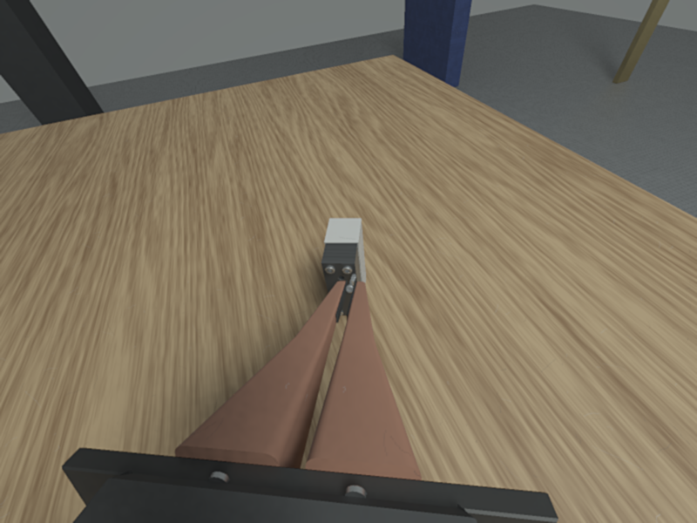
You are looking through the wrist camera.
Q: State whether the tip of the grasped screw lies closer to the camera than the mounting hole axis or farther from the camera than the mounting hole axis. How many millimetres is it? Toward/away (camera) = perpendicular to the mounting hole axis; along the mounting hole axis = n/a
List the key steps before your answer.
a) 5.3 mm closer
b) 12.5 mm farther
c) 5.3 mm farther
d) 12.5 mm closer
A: Tip at (354, 276), mounting hole at (341, 278)
Gap along the axis ≈ 0.9 mm
Pushed straight in, it lands at (354, 275)
Its miss has a component of 4.8 px closer to the camera
Scale that way ≈ 0.91 px/mm
Offset = 4.8 / 0.91 = 5.3 mm
=> a

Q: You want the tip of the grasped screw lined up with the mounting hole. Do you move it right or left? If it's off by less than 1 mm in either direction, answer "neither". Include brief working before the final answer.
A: Tip at (354, 276), mounting hole at (341, 278)
Gap along the axis ≈ 0.9 mm
Pushed straight in, it lands at (354, 275)
Its miss has a component of 12.3 px right
Scale that way ≈ 1.45 px/mm
Offset = 12.3 / 1.45 = 8.5 mm
=> Left

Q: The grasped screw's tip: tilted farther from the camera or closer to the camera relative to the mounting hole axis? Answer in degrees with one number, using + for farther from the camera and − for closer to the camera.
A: 33

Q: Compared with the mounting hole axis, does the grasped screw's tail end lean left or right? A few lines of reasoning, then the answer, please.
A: Tip at (354, 276)
20 mm back along its center line: (350, 285)
If it were straight, that would be at (351, 300)
The difference has a component of 2.5 px left
At about 1.59 px/mm, that's 2.5 / 1.59 = 1.6 mm
Its tail end leans asin(1.6 / 20) = 5° that way, so its tip points right
=> Left

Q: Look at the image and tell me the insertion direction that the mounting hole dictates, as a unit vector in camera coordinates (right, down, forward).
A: [0.09, -0.74, 0.67]

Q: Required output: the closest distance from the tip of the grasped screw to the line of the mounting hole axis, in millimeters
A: 10.0
